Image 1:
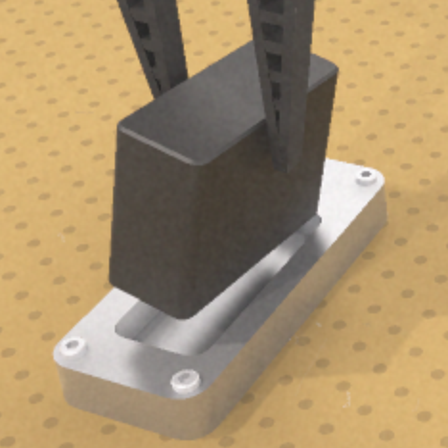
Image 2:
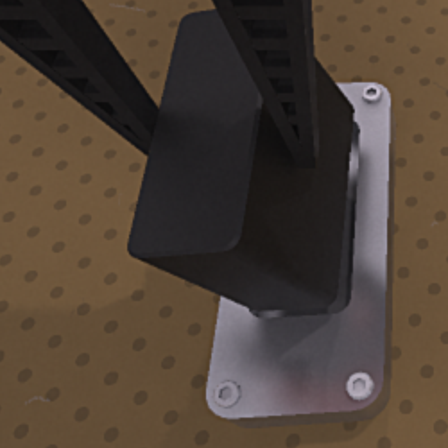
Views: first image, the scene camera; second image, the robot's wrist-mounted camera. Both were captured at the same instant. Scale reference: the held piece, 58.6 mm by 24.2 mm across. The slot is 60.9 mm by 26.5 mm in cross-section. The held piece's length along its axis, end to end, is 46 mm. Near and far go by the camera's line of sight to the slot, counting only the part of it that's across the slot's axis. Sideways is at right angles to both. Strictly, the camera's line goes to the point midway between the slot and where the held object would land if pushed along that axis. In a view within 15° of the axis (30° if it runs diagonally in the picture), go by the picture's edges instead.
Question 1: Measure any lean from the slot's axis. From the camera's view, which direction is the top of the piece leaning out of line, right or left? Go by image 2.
Left
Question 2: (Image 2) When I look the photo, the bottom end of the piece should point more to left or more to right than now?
left
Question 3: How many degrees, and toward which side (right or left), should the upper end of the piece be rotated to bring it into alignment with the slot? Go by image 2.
13° to the right
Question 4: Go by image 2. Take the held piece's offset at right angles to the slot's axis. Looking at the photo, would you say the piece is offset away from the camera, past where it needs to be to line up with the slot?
No
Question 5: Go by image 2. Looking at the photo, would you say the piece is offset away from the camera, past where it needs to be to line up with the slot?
No
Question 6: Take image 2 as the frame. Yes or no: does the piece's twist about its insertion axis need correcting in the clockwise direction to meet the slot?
No
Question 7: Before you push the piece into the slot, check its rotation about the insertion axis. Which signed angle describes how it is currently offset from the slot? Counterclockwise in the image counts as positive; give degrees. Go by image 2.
-4°
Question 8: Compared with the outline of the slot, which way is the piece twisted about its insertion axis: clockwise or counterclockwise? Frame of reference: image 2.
It's twisted clockwise.
